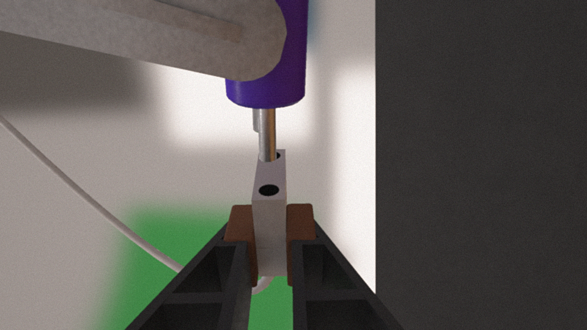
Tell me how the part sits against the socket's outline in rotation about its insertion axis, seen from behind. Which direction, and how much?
Counterclockwise, 10.2 degrees
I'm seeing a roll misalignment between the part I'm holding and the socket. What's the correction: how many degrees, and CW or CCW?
10.2° CW
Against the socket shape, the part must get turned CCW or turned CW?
CW
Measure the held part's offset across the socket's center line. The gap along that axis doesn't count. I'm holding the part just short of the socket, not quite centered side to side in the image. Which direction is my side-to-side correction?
Rightward.
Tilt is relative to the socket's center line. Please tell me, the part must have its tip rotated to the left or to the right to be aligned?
To the right.
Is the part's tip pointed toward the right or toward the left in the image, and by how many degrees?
Toward the left, 1.9°
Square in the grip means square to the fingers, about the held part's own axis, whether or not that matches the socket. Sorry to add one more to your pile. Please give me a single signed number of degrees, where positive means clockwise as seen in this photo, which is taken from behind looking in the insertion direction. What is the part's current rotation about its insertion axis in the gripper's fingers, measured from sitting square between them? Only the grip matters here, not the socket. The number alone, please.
-8.4
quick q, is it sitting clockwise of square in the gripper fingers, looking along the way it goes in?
no
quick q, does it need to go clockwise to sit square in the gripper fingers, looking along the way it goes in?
yes
